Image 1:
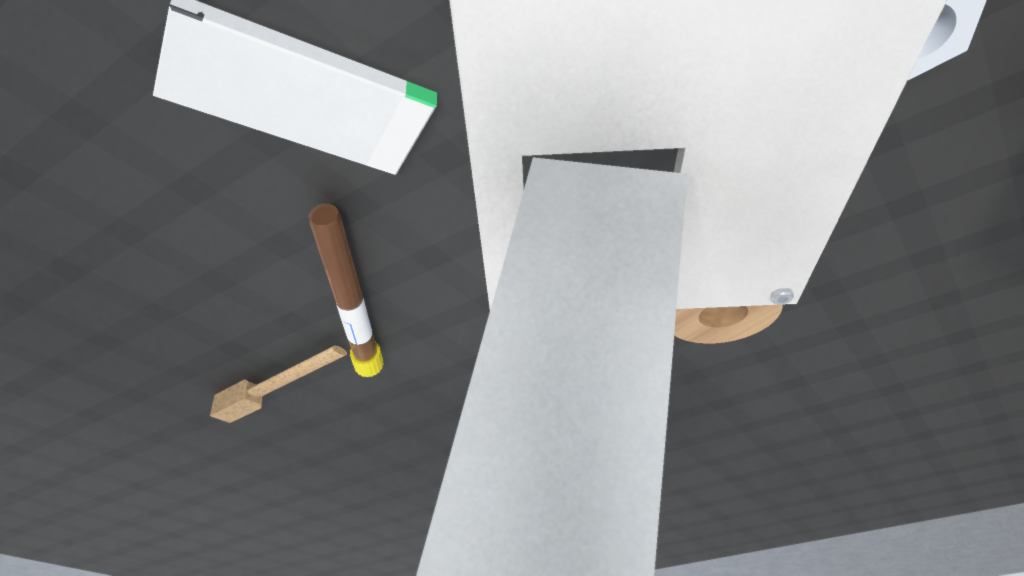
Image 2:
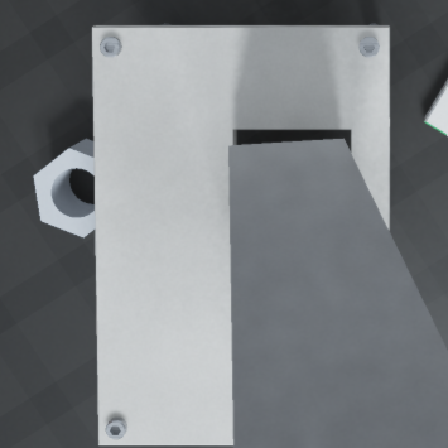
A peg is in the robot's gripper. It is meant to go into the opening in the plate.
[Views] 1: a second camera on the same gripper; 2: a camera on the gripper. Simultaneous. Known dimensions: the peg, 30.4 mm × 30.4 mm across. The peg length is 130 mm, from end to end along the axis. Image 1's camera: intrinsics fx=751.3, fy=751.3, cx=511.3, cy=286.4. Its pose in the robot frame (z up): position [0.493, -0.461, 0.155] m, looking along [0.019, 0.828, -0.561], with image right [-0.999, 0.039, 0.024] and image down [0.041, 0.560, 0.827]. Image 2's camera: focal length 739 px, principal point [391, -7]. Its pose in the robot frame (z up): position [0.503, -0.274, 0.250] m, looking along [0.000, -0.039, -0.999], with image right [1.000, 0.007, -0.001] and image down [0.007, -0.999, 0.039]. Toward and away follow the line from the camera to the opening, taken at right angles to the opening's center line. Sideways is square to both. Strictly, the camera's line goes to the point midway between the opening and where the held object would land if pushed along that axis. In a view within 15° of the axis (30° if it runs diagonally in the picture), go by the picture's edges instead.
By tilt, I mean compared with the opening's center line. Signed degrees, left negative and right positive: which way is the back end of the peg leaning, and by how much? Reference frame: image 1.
-11.9°
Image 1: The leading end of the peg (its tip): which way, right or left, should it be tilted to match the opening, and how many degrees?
Left, 11.9°
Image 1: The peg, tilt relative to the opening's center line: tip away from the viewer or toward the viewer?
Away
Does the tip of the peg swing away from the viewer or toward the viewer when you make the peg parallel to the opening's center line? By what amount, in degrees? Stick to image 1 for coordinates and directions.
7.1° toward
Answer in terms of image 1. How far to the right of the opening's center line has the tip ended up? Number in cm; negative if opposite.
0.1
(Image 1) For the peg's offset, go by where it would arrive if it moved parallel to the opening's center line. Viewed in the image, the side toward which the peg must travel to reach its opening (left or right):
Left
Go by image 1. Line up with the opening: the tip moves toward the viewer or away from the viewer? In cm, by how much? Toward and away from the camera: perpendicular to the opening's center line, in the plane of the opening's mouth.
0.1 cm away
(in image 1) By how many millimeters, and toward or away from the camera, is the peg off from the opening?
1 mm toward the camera.
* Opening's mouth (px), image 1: [599, 204]
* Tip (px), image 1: [604, 220]
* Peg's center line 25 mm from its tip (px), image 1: [588, 312]
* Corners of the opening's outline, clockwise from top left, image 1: [521, 155], [685, 147], [665, 246], [526, 253]
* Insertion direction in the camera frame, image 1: [-0.02, -0.83, 0.56]
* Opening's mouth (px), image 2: [292, 188]
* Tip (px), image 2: [287, 196]
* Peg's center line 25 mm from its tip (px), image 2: [296, 239]
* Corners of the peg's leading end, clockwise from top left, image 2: [228, 145], [344, 138], [343, 245], [230, 255]
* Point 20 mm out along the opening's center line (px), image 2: [281, 212]
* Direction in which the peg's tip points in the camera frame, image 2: [-0.22, -0.13, 0.97]
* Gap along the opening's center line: 0.5 cm
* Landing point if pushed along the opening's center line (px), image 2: [290, 191]
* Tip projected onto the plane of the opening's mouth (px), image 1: [602, 202]
